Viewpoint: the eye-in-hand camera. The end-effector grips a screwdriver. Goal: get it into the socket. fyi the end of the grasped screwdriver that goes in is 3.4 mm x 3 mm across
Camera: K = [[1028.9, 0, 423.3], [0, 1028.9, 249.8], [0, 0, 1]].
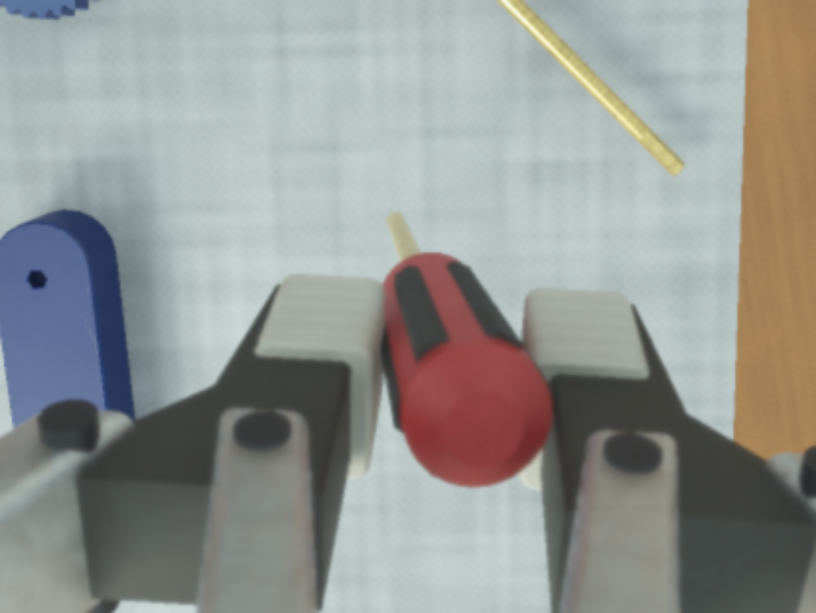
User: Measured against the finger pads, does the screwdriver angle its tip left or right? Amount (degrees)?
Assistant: 8° left
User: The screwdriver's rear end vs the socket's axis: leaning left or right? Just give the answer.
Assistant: right
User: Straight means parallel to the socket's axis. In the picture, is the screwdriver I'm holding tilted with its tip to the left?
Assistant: Yes
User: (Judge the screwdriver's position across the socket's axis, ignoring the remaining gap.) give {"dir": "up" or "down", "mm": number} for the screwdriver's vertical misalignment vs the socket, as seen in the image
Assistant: {"dir": "up", "mm": 13}
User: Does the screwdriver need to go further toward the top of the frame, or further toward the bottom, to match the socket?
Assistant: Further toward the bottom
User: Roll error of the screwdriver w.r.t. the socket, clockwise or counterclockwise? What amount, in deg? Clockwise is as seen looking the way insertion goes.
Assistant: 6° clockwise
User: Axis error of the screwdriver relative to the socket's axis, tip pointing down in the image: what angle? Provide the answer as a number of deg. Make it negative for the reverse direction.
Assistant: 1
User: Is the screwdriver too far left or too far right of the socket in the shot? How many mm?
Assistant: Right, 69 mm
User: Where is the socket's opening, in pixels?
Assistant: (36, 279)
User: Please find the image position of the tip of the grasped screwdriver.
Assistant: (395, 219)
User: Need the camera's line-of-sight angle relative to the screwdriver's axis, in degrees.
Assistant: 10
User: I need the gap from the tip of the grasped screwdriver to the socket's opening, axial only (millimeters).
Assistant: 7
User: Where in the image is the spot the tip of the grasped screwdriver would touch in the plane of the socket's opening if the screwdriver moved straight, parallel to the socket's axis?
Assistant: (397, 213)
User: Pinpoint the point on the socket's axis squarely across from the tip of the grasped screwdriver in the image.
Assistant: (22, 287)
